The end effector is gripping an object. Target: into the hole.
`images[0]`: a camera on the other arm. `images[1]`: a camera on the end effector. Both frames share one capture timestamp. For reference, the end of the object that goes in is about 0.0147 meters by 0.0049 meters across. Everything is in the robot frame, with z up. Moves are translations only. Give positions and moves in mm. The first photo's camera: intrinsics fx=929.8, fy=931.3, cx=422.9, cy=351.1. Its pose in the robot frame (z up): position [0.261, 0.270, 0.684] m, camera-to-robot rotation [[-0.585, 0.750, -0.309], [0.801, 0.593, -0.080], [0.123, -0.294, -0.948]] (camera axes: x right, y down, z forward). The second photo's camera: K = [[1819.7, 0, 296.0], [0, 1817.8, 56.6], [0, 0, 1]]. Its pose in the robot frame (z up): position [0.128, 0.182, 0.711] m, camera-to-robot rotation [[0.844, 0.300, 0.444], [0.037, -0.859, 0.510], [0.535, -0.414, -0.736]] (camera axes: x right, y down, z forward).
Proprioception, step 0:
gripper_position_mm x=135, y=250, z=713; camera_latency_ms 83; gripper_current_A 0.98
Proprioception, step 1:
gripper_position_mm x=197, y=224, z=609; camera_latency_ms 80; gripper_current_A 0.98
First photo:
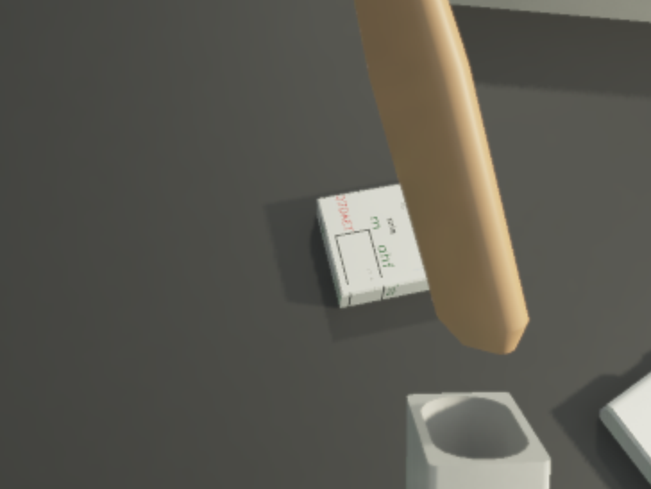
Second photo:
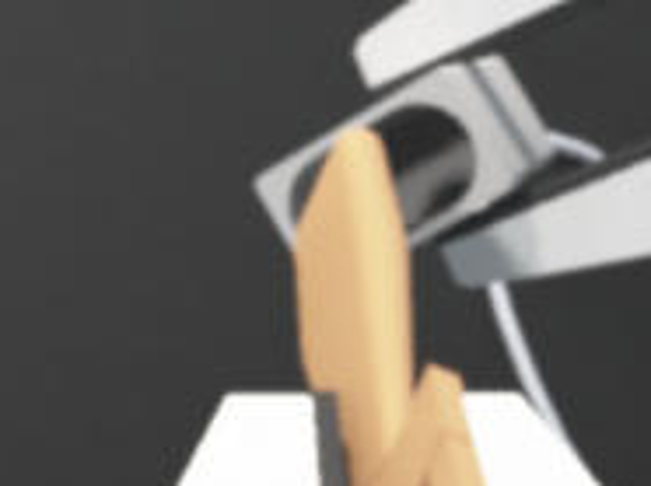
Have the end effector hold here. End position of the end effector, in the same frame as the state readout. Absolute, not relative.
x=197, y=224, z=609
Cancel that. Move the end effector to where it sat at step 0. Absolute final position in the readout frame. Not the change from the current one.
x=135, y=250, z=713
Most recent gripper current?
0.98 A
